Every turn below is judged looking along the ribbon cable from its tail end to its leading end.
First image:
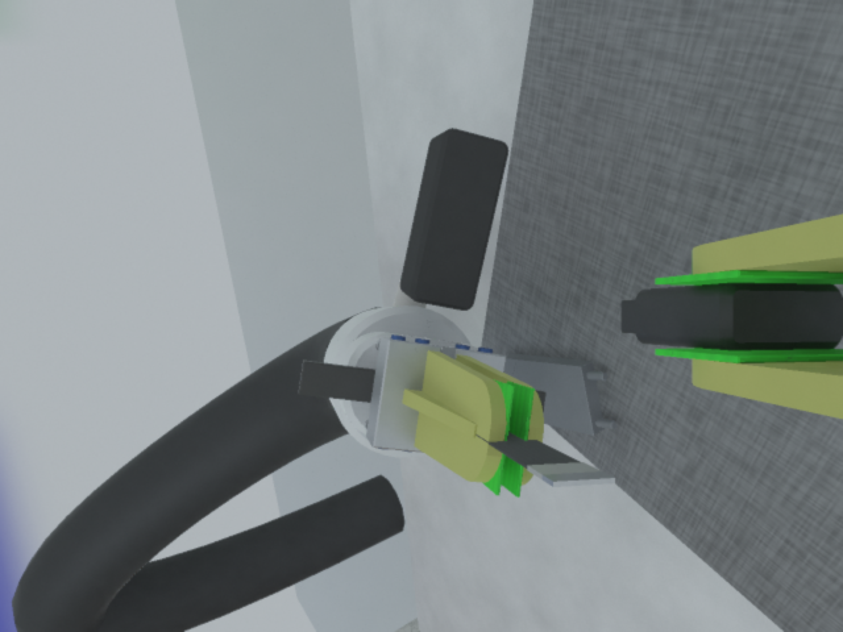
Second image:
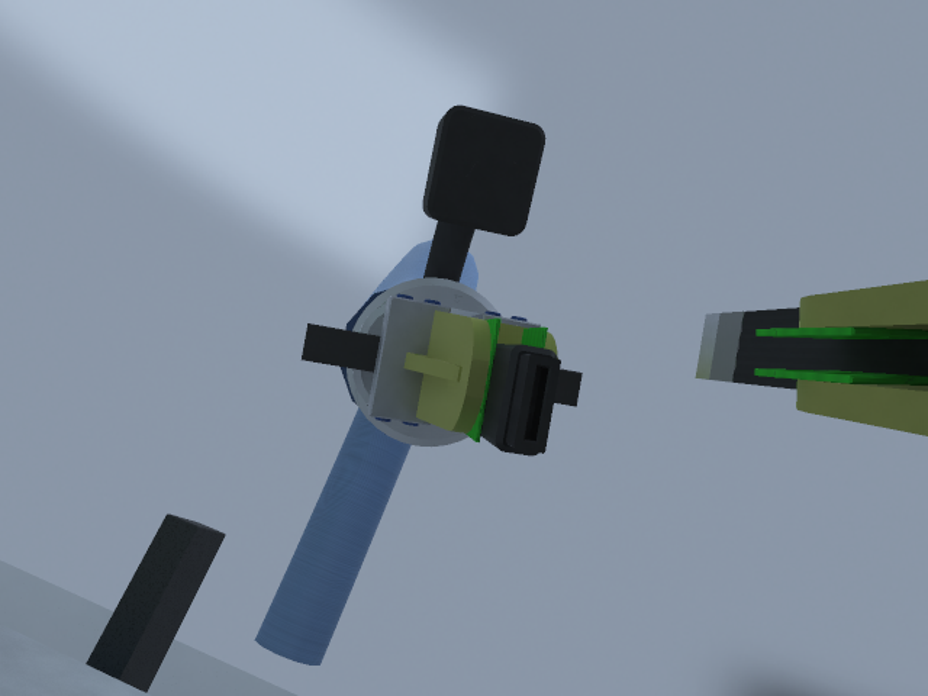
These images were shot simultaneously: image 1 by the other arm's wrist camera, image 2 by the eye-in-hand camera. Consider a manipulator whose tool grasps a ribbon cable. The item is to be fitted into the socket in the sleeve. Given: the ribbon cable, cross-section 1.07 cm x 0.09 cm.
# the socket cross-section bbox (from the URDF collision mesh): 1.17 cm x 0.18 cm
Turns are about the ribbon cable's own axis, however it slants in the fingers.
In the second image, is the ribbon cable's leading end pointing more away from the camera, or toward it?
away
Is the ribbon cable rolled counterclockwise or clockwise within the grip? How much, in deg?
clockwise, 8°
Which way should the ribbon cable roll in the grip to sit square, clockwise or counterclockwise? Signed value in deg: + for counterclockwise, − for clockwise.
8
